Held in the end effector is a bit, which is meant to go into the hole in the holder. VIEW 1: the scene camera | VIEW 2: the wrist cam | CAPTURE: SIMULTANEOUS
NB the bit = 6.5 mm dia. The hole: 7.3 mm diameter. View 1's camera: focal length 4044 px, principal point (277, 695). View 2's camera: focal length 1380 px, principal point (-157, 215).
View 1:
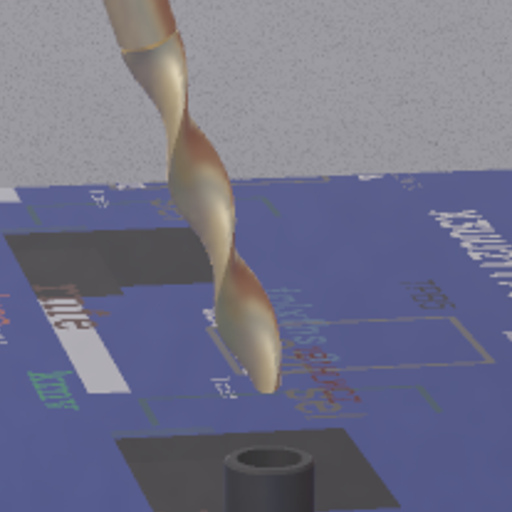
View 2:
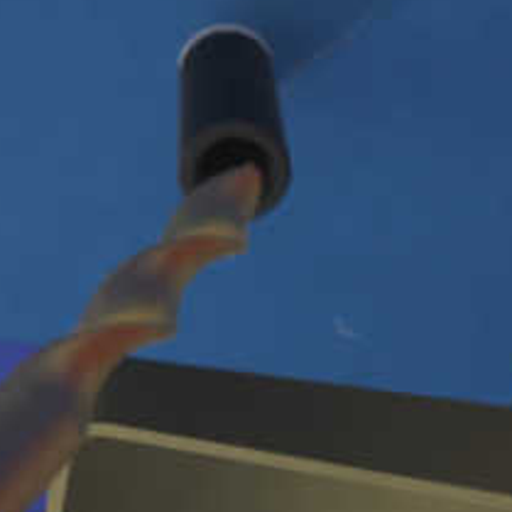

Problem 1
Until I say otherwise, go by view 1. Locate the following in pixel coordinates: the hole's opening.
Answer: (269, 458)
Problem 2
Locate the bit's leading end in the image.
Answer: (266, 381)
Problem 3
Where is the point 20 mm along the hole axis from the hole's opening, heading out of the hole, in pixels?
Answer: (271, 278)
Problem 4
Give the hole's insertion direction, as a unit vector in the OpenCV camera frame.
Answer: [-0.01, 0.94, 0.35]
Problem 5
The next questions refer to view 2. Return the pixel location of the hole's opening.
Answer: (234, 174)
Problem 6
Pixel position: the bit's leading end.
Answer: (240, 198)
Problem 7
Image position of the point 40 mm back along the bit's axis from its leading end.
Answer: (38, 416)
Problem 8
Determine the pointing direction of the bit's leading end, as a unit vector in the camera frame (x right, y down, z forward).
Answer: [0.54, -0.35, 0.77]
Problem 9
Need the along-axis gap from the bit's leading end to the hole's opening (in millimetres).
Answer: 8.3 mm
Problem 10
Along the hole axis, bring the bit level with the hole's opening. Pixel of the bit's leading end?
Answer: (237, 162)
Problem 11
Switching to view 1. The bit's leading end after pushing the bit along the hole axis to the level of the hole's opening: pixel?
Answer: (266, 454)
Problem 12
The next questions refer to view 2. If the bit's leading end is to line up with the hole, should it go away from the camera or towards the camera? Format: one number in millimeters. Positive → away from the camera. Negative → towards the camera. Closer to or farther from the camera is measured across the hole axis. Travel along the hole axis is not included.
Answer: +1.2
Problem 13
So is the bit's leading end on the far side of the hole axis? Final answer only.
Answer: No
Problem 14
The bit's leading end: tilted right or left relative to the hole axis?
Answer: Right
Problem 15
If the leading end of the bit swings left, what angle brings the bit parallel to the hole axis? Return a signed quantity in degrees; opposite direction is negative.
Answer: +20
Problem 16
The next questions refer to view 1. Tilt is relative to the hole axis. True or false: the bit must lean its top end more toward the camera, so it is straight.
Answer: False
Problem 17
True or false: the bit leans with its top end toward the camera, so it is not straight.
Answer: True
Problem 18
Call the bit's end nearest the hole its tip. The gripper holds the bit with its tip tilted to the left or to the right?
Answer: The tip is tilted to the right.
